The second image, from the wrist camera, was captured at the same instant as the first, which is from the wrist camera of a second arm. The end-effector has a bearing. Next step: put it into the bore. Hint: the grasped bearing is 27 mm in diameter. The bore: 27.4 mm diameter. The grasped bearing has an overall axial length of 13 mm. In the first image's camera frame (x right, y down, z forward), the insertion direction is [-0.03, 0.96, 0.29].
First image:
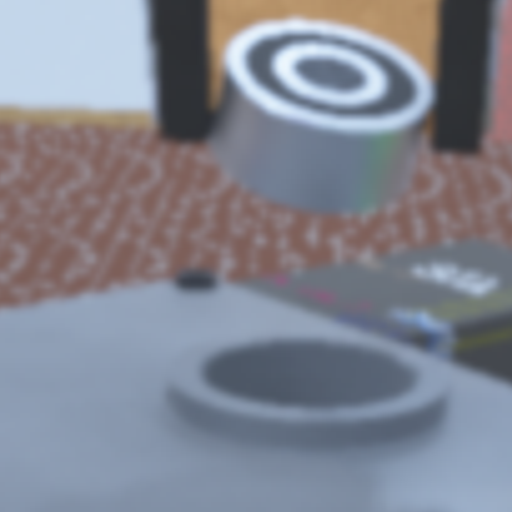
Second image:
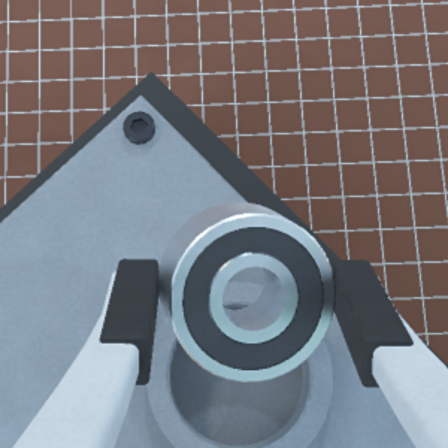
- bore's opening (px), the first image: (309, 371)
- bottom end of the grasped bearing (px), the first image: (311, 156)
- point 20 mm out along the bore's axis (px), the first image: (314, 219)
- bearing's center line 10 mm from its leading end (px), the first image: (326, 91)
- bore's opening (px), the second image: (239, 376)
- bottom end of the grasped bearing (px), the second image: (235, 280)
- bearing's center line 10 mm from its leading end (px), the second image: (249, 294)
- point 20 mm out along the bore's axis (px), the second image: (244, 376)
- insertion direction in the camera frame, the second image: [0.03, 0.28, 0.96]
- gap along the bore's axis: 24.7 mm
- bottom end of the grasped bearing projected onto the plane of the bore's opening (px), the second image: (230, 292)
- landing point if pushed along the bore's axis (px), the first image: (305, 334)

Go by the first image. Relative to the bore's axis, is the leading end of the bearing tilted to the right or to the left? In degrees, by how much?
9 deg left

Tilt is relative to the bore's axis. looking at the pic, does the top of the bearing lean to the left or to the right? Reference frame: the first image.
right

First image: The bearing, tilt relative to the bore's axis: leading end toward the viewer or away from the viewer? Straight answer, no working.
away

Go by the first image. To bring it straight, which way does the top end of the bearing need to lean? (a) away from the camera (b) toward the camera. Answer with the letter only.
a

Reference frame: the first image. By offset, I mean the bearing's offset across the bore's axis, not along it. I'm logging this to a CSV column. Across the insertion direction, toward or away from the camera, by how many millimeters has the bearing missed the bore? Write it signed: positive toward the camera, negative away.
-15.9

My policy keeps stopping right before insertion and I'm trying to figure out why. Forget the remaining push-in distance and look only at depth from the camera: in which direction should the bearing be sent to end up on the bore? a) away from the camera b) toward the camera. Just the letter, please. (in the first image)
b

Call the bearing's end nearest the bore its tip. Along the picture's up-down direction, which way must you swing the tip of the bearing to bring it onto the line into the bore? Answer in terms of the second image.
Downward
